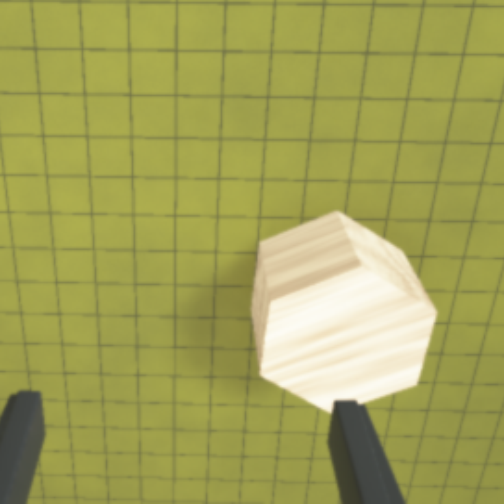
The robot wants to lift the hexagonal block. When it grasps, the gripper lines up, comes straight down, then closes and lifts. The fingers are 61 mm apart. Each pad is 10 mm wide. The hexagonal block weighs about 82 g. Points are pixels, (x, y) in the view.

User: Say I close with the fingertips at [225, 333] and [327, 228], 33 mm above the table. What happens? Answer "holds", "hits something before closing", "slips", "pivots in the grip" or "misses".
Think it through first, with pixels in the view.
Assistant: Way in: clear.
The fingers overlap it by 8 mm from their tips.
They meet a corner or a slope.
That's too steep for friction to hold.
Answer: slips
